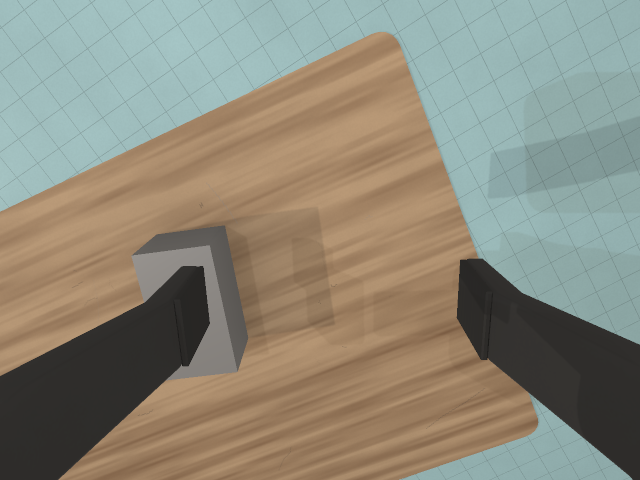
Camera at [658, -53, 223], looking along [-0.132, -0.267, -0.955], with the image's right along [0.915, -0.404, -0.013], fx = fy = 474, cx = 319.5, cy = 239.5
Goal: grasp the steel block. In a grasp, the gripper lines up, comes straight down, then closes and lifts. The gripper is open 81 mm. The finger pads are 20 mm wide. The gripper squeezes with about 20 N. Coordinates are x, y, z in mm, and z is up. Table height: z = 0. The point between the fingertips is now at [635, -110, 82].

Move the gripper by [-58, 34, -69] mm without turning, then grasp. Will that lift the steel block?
No.

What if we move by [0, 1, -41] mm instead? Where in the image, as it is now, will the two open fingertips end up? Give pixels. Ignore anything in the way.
[229, 251] and [429, 246]

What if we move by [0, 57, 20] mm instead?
[84, 138] and [404, 128]

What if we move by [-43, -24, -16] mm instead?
[146, 373] and [358, 369]
